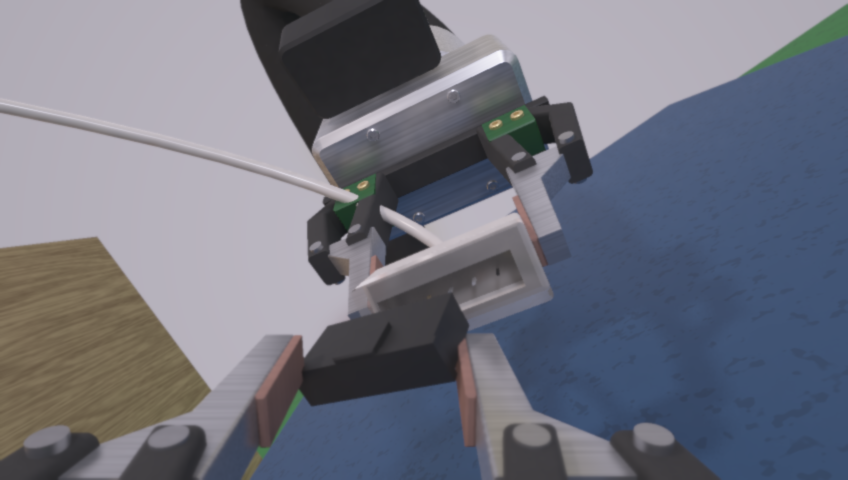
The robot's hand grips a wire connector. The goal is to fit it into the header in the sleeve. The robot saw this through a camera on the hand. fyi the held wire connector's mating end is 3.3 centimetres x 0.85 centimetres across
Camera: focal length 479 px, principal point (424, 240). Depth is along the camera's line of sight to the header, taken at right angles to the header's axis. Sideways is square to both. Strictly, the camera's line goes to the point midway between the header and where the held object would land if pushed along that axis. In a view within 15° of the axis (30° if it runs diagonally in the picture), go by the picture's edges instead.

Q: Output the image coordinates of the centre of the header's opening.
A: (449, 294)

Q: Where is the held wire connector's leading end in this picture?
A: (394, 324)

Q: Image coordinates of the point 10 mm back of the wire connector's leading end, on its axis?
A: (378, 355)

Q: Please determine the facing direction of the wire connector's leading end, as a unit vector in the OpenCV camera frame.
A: [0.29, -0.47, 0.84]

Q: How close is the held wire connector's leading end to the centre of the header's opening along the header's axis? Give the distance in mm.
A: 8.2 mm

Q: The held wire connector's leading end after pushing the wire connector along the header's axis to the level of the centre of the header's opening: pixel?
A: (402, 313)

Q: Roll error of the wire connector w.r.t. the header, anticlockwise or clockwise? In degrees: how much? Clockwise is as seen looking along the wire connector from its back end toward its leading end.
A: 0 degrees

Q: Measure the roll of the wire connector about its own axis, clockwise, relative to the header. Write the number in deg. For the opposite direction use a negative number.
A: 0

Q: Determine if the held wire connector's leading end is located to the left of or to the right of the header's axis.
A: Left

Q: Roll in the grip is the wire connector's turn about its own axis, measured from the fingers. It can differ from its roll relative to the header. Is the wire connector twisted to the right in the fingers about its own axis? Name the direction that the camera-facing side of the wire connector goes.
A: No

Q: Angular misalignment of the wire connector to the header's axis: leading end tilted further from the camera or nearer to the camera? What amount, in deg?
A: 22 degrees nearer

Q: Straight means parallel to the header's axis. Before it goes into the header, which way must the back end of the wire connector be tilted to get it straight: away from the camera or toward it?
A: The back end must be tilted 22° toward the camera.

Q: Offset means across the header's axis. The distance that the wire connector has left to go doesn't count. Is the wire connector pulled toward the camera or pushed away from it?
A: pushed

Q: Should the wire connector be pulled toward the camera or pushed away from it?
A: pulled
